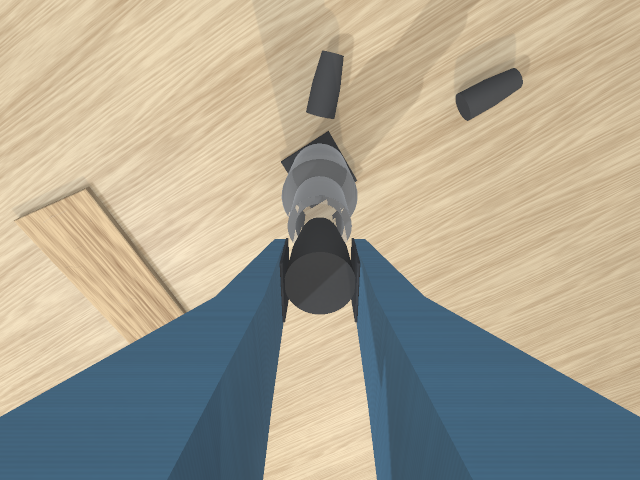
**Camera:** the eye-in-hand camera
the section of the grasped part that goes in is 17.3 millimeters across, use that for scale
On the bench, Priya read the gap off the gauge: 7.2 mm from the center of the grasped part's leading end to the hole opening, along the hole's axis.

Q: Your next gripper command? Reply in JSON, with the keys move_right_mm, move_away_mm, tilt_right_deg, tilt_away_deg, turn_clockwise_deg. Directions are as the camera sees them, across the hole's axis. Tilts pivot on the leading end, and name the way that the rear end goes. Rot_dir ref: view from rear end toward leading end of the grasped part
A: {"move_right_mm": 0.0, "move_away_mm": -0.2, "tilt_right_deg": 0, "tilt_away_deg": 0, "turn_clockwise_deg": 0}
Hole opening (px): (319, 227)
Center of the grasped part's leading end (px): (319, 234)
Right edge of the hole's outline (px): (343, 227)
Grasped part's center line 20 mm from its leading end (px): (319, 259)
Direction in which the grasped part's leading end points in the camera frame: [0.00, -0.38, 0.92]
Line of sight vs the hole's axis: 20 degrees
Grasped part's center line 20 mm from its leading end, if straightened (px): (319, 259)
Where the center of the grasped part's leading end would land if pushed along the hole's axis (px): (319, 227)
